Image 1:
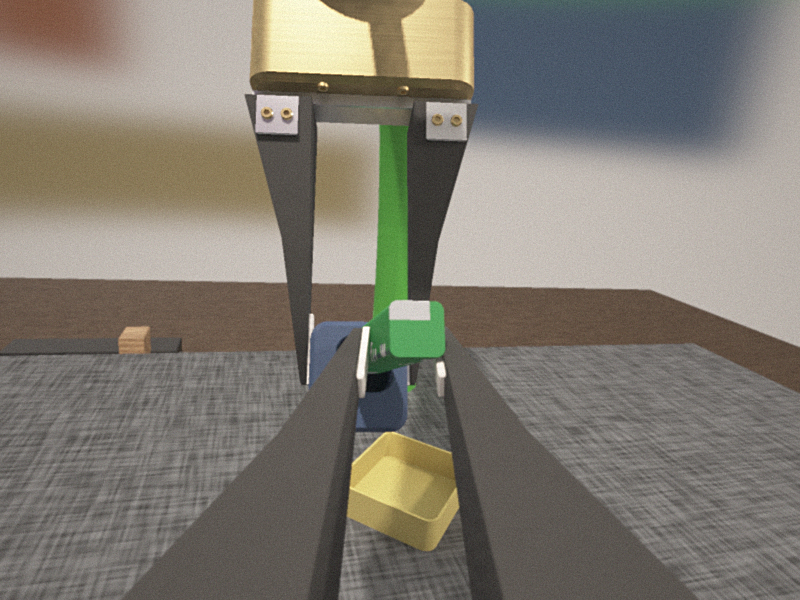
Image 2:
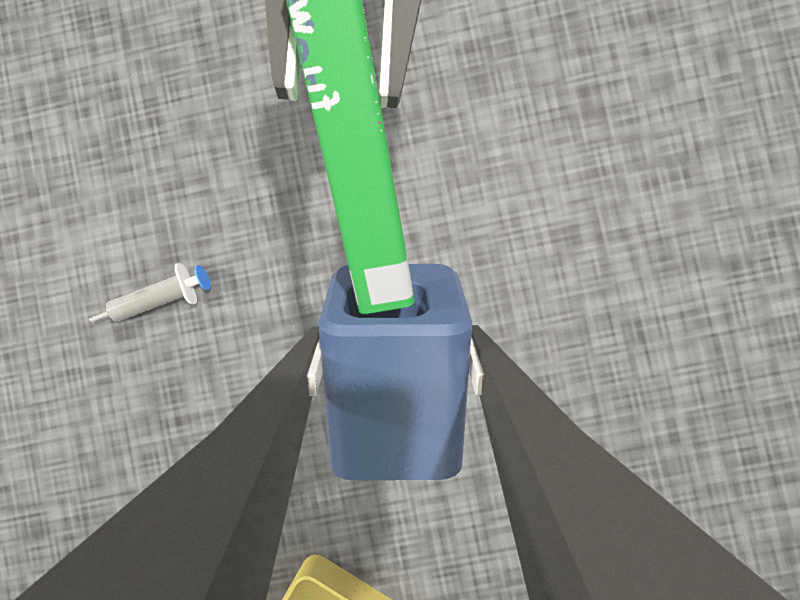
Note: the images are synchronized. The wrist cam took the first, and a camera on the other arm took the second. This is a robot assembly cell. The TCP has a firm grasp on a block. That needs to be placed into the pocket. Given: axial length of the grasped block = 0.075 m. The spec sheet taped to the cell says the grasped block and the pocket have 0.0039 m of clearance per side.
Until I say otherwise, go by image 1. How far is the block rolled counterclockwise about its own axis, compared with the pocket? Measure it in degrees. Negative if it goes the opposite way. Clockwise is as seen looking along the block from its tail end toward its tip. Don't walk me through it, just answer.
1

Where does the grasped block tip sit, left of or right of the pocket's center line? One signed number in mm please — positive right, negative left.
-0.1

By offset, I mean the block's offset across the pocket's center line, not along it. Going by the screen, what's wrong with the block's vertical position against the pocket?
It's high

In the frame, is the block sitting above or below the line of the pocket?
Above

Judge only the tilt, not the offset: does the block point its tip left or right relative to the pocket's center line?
Left

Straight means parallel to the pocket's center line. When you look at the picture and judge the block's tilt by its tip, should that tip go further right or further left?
The tip should go further right.

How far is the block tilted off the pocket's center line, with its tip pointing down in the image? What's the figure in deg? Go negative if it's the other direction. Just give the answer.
0
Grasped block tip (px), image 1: (364, 355)
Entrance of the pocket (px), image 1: (364, 363)
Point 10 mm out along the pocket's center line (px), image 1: (365, 361)
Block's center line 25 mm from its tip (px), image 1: (377, 348)
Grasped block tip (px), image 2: (386, 298)
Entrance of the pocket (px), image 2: (386, 297)
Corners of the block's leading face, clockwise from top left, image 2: (360, 290), (411, 282), (414, 305), (358, 315)
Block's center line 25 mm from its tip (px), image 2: (367, 206)
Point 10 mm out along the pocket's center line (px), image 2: (385, 263)
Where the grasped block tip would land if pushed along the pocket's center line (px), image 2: (386, 303)
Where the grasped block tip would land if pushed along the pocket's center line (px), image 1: (364, 355)

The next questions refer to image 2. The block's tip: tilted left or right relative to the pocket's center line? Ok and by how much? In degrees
10° right

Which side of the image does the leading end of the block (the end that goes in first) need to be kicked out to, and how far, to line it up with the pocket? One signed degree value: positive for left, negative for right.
10°

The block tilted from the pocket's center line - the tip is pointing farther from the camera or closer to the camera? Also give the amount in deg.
0°

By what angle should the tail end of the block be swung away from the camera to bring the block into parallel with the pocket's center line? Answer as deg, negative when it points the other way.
0

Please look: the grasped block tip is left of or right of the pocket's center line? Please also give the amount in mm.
0.0 mm

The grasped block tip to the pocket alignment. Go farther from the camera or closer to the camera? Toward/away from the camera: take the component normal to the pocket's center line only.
Farther
